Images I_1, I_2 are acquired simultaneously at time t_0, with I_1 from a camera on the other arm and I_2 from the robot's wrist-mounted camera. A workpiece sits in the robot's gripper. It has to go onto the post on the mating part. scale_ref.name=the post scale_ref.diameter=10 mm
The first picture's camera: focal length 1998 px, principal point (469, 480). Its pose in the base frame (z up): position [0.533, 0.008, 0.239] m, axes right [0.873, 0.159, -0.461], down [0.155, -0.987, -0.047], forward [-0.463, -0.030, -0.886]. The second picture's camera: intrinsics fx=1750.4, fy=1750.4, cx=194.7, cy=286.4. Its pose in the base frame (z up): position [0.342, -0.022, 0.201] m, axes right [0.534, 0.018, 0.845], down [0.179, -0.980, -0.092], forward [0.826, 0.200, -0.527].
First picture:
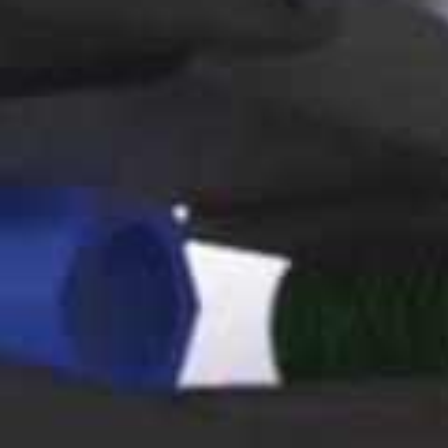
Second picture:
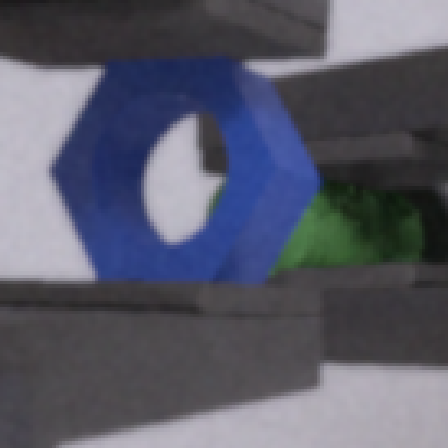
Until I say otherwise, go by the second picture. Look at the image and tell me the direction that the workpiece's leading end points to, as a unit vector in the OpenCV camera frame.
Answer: [0.44, 0.08, 0.90]
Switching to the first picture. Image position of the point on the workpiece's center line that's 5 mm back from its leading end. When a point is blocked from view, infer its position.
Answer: (72, 302)
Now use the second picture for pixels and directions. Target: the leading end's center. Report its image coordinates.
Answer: (209, 184)
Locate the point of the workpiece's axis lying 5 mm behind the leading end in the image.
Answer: (180, 175)
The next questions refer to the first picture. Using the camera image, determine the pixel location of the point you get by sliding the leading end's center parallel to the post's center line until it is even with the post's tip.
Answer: (290, 296)
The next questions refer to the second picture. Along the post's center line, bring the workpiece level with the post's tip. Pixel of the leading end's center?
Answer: (270, 194)
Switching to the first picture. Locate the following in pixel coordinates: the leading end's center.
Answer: (137, 303)
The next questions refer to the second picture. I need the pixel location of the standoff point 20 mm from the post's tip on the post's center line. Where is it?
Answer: (140, 206)
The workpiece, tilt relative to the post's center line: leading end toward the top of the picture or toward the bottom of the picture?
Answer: Down
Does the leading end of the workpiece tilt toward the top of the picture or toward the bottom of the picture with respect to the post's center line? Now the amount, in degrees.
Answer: Down, 3.1°
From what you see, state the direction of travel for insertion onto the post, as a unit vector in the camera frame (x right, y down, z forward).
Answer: [0.44, 0.02, 0.90]
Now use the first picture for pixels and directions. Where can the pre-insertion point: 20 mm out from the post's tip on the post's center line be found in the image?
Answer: (37, 342)
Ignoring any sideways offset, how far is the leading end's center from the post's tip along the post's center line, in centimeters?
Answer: 1.1 cm
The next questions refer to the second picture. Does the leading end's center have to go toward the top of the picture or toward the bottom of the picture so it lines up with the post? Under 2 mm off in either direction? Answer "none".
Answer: Down
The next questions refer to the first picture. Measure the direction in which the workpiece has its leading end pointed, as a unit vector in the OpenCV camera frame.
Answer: [0.93, 0.05, -0.36]
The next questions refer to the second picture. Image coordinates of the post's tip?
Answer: (255, 222)
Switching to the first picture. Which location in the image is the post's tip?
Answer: (299, 332)
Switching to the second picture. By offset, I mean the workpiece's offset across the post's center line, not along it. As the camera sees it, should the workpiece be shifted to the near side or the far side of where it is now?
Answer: the far side
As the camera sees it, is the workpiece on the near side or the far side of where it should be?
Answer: the near side
